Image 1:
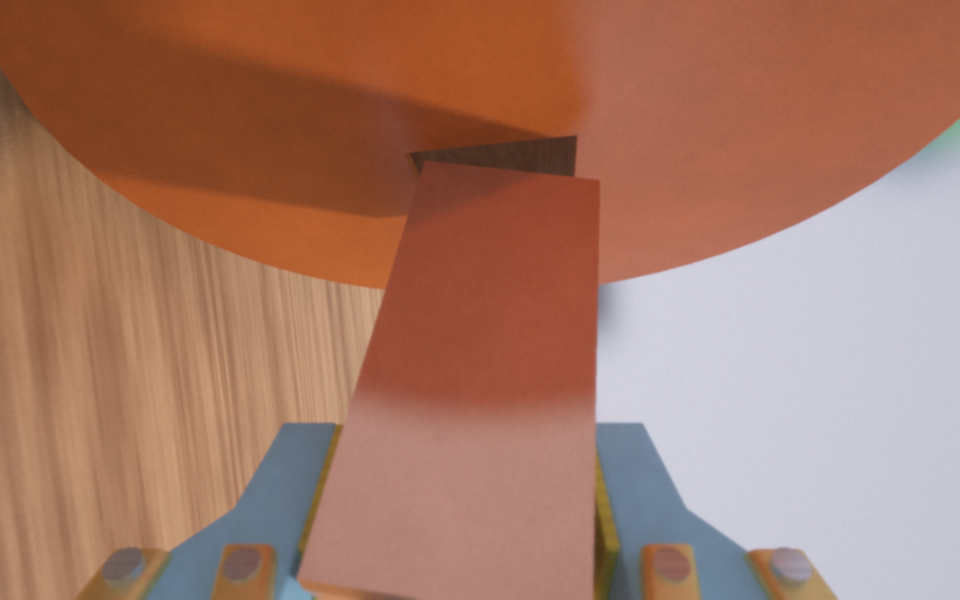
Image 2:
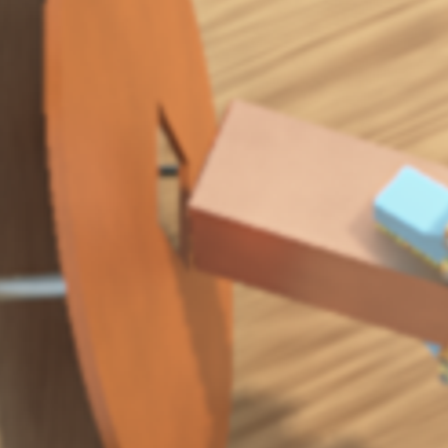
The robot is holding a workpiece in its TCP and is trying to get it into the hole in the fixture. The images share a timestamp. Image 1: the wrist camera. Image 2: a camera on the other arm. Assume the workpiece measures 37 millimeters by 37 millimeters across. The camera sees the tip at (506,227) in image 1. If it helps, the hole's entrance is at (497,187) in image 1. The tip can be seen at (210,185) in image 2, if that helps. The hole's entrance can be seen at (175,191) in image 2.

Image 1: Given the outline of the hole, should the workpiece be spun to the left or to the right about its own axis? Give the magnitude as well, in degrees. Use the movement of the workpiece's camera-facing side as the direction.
left, 8°

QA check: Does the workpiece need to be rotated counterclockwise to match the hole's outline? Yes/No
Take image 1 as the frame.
Yes

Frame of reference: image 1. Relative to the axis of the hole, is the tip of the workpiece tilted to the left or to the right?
right

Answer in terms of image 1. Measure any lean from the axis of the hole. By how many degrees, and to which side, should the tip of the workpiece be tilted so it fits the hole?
9° to the left

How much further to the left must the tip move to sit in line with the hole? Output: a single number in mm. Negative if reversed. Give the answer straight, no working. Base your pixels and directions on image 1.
2

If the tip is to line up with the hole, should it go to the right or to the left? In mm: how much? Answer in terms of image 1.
left, 2 mm

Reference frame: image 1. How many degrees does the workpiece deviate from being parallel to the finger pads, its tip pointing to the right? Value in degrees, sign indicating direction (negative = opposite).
8

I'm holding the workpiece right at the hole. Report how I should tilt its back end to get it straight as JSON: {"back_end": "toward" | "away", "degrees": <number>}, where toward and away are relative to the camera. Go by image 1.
{"back_end": "away", "degrees": 19}
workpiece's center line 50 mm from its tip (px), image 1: (476,423)
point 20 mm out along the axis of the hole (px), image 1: (501,263)
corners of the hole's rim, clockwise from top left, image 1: (403,153), (577,134), (572,214), (438,226)
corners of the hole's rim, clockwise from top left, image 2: (159,101), (189,163), (189,274), (158,223)
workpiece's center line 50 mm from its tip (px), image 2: (374,237)
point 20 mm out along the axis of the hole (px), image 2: (243,187)
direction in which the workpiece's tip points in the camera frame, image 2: [-0.95, -0.29, -0.05]
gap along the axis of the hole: 11 mm
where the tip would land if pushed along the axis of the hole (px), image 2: (173,188)
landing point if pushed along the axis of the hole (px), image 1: (504,187)

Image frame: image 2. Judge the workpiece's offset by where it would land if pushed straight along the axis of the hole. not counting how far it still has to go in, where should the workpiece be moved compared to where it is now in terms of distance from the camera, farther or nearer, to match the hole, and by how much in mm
farther, 1 mm
